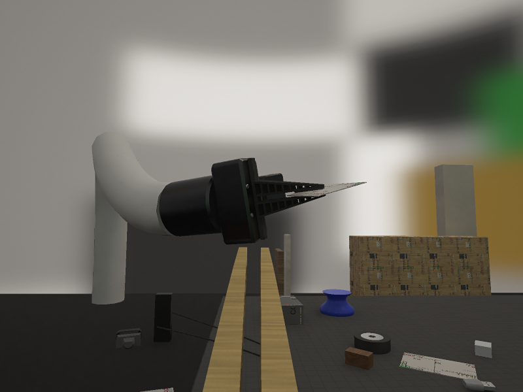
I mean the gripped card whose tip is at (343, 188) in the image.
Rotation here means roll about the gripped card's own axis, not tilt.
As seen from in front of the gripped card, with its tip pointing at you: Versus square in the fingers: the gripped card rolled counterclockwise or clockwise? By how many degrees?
counterclockwise, 5°

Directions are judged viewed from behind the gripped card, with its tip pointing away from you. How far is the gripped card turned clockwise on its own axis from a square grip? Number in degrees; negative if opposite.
5
